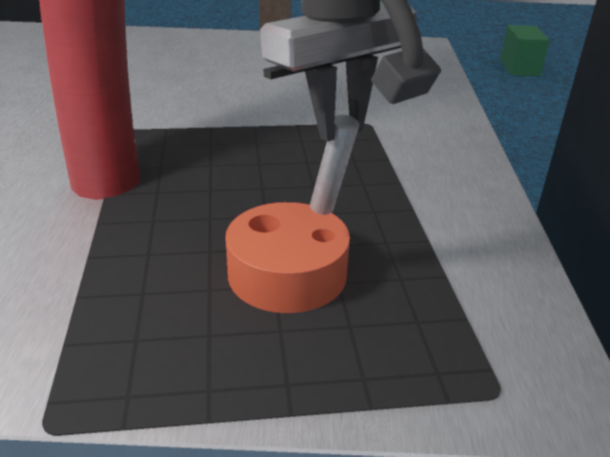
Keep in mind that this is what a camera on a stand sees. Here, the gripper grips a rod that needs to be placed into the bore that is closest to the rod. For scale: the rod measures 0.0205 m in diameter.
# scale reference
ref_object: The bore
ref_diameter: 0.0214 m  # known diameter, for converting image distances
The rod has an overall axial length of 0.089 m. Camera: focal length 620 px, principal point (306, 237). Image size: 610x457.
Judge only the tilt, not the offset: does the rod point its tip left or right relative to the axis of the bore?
left

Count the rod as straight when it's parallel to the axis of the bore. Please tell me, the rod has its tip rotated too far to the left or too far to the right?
Too far to the left.

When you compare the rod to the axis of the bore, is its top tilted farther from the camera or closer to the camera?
closer

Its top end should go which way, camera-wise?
Away from the camera.

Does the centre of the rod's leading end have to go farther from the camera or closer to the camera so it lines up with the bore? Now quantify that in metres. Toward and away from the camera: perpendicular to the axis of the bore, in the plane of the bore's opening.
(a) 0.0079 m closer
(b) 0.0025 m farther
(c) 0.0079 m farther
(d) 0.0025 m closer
c

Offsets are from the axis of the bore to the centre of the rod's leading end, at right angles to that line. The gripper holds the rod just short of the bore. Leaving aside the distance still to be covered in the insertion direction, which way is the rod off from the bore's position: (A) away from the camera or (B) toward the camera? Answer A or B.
B

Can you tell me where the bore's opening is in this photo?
(323, 235)

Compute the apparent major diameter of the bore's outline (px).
23 px

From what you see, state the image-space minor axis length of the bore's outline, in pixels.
13 px

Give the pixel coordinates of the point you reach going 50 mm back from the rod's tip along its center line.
(334, 161)

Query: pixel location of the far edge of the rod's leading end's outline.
(322, 199)

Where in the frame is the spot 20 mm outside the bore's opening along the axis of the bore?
(324, 216)

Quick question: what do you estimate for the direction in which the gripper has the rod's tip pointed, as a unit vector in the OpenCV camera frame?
[-0.19, 0.70, 0.69]

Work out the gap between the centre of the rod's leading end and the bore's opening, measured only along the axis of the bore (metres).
0.0354 m

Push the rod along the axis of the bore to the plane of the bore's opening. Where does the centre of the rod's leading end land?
(320, 240)

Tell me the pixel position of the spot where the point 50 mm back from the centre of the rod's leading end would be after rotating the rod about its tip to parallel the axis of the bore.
(324, 154)
